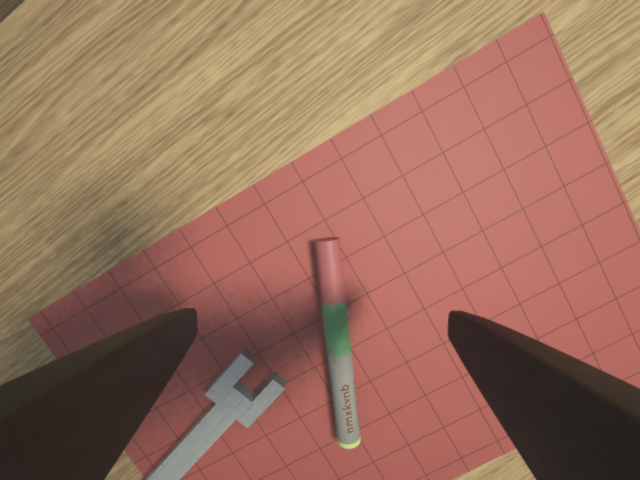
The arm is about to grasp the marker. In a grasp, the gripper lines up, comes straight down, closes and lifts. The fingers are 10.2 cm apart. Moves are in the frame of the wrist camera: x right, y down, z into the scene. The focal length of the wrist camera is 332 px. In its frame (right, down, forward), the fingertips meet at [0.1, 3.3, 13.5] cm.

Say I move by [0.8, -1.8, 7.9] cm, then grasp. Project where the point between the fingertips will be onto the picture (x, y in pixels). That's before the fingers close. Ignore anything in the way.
[333, 264]

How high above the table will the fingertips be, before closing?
0.4 cm

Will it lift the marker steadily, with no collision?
Yes

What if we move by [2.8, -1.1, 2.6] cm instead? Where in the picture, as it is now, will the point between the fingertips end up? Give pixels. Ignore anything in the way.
[378, 285]

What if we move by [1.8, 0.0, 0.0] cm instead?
[365, 322]

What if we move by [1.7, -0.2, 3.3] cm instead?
[356, 301]

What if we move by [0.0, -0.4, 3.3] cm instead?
[321, 297]
